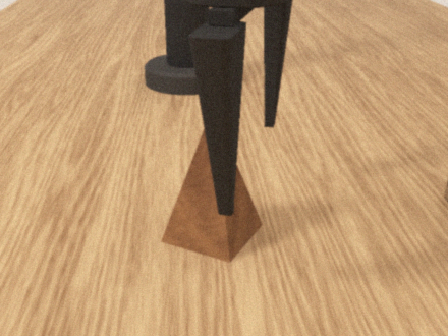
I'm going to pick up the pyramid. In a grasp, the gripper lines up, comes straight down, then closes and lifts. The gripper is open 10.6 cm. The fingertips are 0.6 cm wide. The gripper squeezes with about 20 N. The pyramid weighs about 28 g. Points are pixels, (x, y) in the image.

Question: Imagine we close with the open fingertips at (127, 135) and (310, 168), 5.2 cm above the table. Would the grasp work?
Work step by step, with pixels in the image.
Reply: Way in: clear.
The fingers overlap it by 1.6 cm from their tips.
Width at the pads: 1.3 cm
Once gripped, the pads press on it about 15° from head-on.
Weight: about 28 g
Center of mass: (212, 204), 0.1 cm horizontally from the middle of where it's gripped
The pads can hold that.
Answer: Yes.
